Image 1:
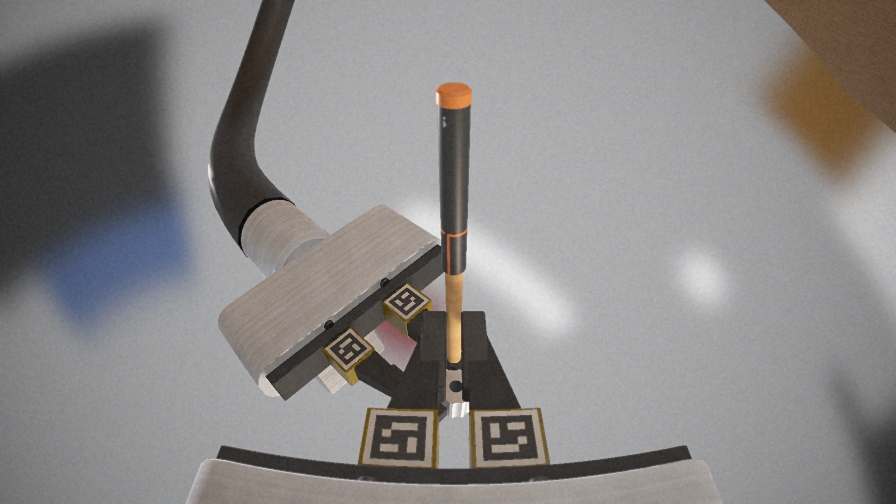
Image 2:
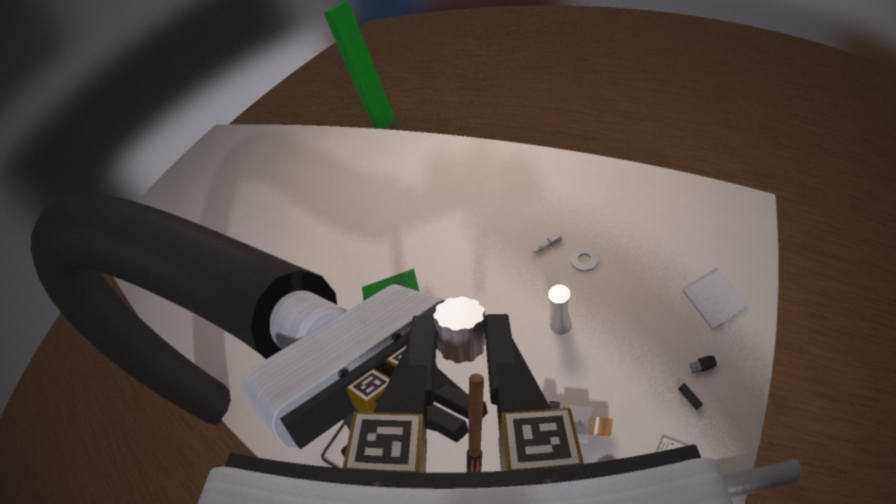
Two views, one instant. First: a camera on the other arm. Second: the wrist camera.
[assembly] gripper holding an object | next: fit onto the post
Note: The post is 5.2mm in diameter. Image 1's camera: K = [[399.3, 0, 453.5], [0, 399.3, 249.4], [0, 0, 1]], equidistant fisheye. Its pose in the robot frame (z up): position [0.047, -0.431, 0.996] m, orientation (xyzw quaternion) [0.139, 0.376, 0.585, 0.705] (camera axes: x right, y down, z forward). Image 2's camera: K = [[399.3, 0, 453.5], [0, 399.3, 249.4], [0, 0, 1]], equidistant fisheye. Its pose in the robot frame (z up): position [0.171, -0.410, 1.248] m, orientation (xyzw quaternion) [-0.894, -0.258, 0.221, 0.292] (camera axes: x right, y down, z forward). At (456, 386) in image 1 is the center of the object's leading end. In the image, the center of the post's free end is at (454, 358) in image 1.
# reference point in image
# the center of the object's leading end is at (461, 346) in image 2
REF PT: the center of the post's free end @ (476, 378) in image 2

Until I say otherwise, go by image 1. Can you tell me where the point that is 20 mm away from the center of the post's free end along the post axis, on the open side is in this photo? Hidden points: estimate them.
(454, 380)

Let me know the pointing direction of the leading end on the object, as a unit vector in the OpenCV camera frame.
[0.03, -0.72, -0.69]

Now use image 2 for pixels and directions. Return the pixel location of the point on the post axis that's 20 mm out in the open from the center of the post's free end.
(477, 335)

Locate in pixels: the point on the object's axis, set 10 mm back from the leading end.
(460, 323)

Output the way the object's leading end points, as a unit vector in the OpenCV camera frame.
[0.06, 0.85, 0.53]

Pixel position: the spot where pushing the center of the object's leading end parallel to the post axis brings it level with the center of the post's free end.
(461, 366)

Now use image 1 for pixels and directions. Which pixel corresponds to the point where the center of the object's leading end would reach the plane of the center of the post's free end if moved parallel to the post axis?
(456, 374)

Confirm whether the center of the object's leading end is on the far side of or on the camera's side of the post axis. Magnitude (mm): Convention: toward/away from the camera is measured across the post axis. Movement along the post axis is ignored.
7.3 mm to the camera's side

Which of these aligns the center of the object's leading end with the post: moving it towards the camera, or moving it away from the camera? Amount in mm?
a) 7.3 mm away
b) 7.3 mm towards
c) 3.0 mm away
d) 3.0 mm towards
a

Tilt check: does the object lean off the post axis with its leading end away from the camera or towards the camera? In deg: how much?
1.0° away

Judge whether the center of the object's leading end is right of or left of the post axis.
Right
